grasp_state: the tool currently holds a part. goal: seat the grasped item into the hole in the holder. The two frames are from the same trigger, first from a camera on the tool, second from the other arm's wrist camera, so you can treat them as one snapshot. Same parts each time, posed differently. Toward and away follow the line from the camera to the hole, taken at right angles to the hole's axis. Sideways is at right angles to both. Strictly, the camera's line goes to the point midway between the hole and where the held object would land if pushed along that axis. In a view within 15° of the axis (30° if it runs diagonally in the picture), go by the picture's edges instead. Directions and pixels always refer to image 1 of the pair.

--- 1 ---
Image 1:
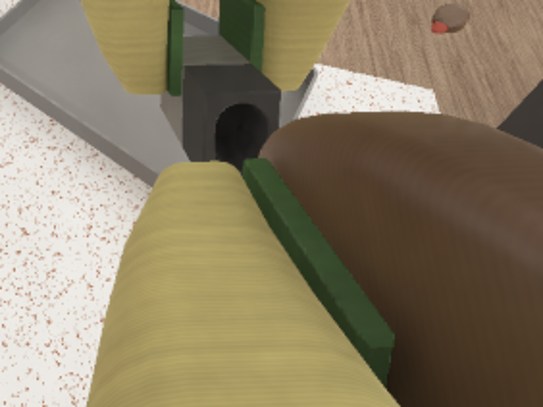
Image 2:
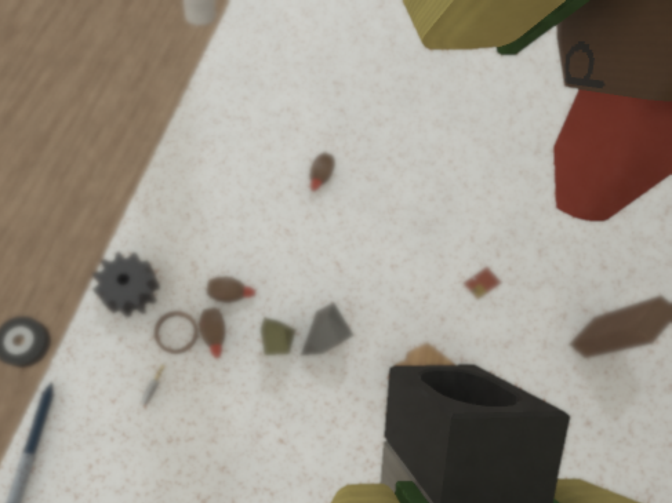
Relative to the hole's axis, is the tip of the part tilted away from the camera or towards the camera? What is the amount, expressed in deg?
20° away

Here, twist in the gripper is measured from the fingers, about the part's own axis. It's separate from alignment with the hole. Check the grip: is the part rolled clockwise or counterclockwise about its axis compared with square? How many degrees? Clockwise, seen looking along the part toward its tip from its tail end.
0°

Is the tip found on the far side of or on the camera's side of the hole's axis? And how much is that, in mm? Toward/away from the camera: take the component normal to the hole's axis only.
7.0 mm to the camera's side

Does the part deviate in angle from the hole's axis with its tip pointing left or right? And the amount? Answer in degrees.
15° left

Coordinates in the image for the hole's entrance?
(241, 138)

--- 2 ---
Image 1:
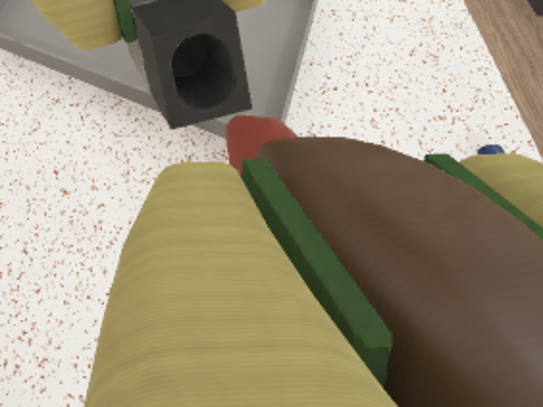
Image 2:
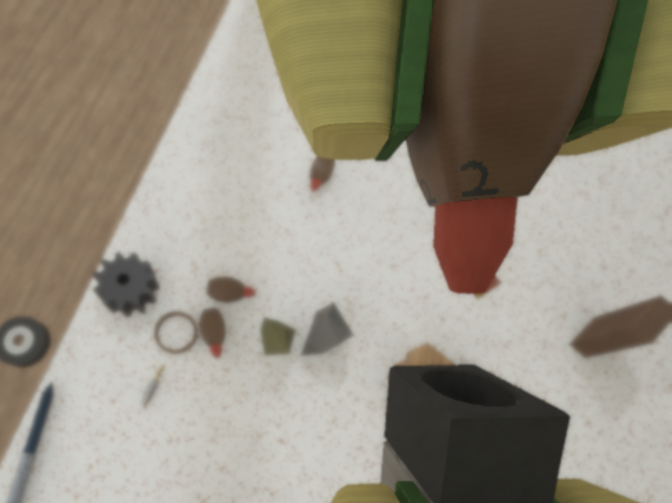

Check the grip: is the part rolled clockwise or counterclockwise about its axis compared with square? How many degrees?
0°

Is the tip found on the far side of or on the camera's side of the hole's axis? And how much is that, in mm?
2.1 mm to the far side

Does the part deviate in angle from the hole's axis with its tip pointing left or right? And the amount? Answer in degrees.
3° left

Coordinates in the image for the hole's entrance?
(203, 73)

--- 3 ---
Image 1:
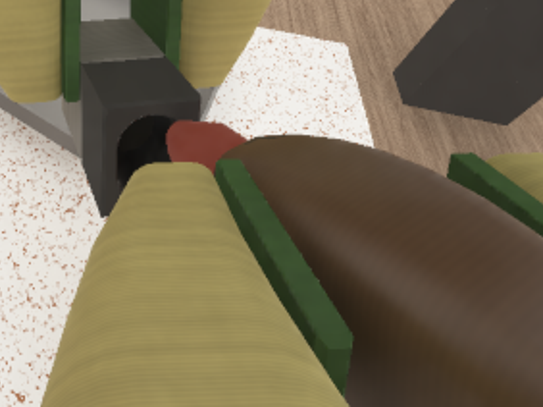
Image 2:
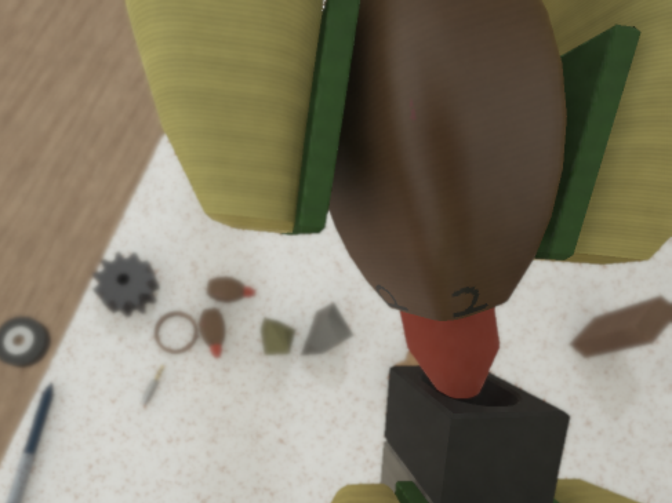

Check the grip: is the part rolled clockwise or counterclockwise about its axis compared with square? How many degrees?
8° counterclockwise

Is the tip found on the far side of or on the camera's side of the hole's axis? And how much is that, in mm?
1.2 mm to the camera's side

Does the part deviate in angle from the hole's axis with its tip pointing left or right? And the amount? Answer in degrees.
14° left

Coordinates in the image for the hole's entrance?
(151, 159)

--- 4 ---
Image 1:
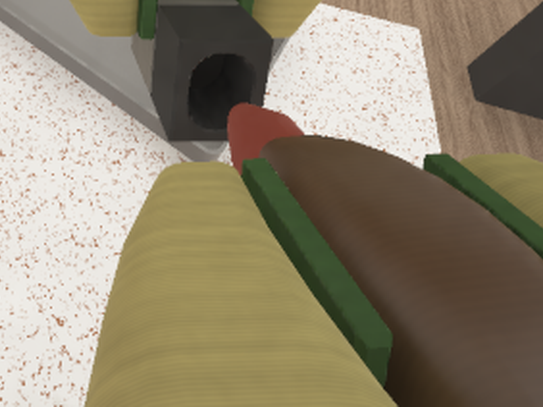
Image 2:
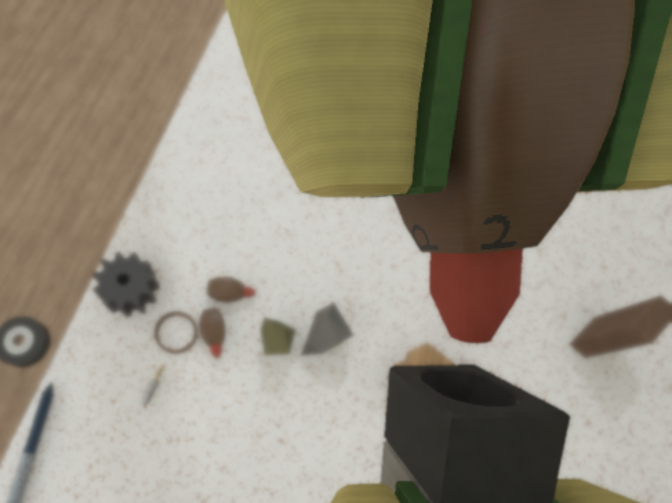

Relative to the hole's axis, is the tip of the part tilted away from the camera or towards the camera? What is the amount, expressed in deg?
4° towards

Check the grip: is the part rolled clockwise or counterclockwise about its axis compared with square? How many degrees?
0°

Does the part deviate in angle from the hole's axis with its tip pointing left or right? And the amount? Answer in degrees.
3° left

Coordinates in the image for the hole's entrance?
(220, 93)

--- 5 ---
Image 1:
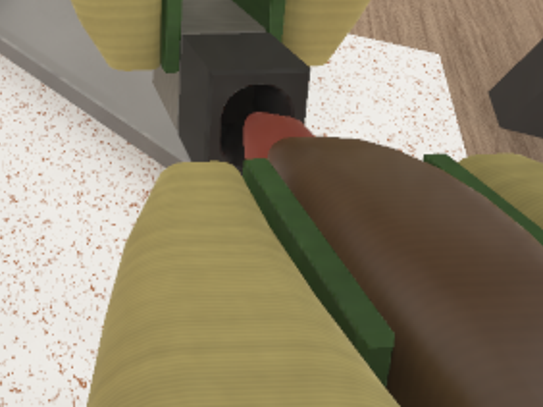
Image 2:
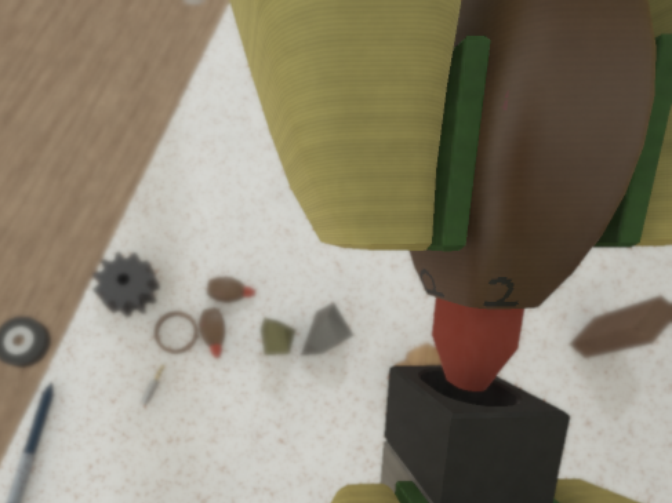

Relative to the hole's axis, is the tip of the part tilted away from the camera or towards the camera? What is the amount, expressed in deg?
0°

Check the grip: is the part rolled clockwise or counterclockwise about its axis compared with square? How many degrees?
0°

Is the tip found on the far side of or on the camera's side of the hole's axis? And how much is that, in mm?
0.0 mm

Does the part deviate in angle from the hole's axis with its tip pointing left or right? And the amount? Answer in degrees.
0°

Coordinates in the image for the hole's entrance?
(256, 129)
